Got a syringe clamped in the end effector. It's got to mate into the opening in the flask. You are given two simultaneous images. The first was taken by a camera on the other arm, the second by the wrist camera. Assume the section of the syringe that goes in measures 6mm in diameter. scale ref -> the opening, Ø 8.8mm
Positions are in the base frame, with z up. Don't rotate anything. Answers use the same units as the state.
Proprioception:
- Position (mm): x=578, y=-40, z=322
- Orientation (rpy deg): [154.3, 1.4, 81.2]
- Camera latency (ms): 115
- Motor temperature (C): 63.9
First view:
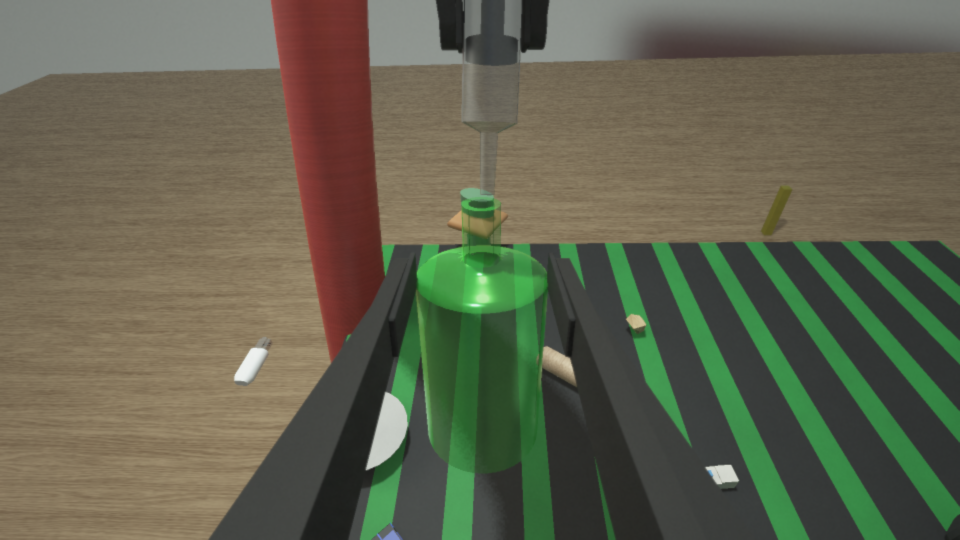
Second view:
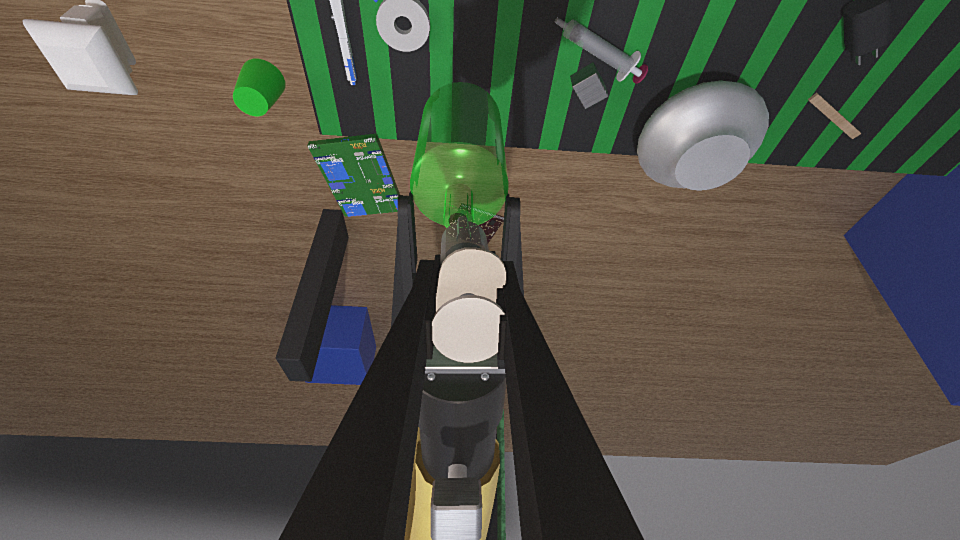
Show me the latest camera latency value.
115 ms
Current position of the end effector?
x=578, y=-40, z=322
